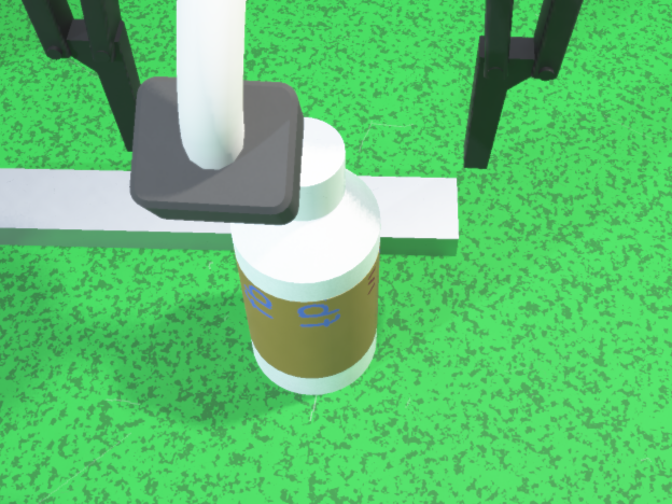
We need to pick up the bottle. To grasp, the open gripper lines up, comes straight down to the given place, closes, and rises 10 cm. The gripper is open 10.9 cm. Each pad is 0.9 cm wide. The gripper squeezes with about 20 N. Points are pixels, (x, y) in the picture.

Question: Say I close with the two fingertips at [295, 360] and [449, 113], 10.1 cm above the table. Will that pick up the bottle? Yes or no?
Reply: No
